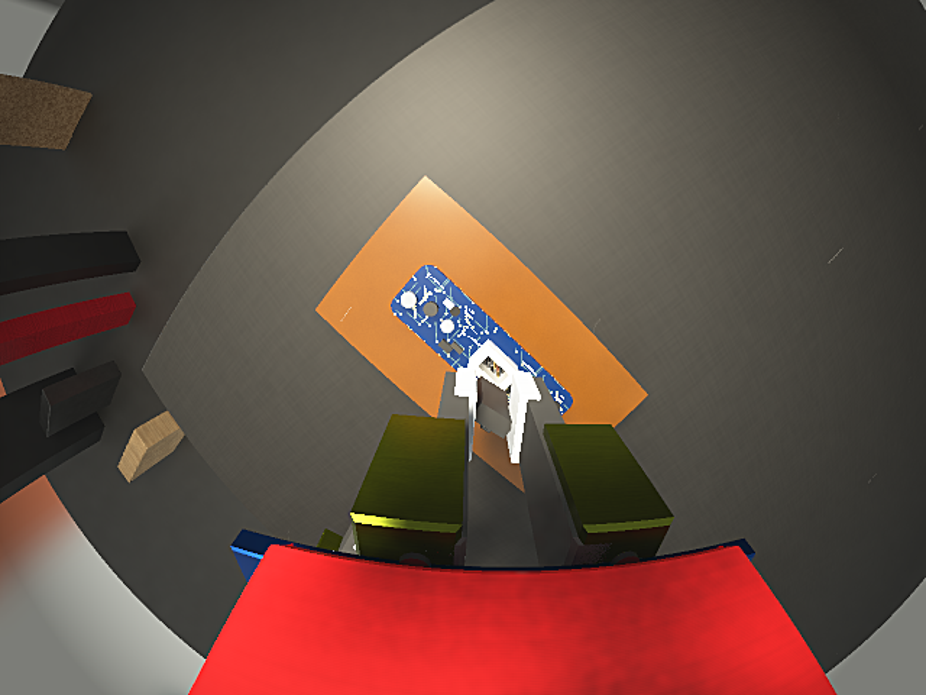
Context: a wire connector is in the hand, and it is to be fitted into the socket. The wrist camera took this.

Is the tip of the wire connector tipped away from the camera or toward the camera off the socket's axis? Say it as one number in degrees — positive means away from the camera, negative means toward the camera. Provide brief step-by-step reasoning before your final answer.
If it were straight, the wire connector would be seen about 21° from end-on
It's seen about 23° from end-on
Its back end leans 23 - 21 = 2° away from the camera, so its tip points toward the camera
Answer: -2
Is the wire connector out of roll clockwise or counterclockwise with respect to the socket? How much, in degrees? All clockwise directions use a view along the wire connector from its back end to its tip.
8° counterclockwise
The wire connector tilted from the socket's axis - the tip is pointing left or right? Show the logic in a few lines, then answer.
Tip at [489, 389]
20 mm back along its center line: [491, 410]
If it were straight, that would be at [488, 408]
The difference has a component of 3.5 px right
At about 2.76 px/mm, that's 3.5 / 2.76 = 1.3 mm
Its back end leans asin(1.3 / 20) = 4° that way, so its tip points left
Answer: Left
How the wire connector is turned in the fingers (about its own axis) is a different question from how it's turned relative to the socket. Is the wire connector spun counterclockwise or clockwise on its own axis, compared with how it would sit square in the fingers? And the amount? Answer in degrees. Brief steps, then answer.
Across its tip, its midline runs from [476, 380] to [501, 397]
Square in the fingers, that would run from [473, 388] to [504, 390]
So it's rolled about 31° clockwise
Answer: 31° clockwise
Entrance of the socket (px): [493, 370]
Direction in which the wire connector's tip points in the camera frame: [0.02, -0.27, 0.96]
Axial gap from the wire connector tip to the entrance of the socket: 21.6 mm
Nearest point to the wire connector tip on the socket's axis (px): [493, 386]
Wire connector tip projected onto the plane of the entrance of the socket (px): [489, 372]
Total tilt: 4°
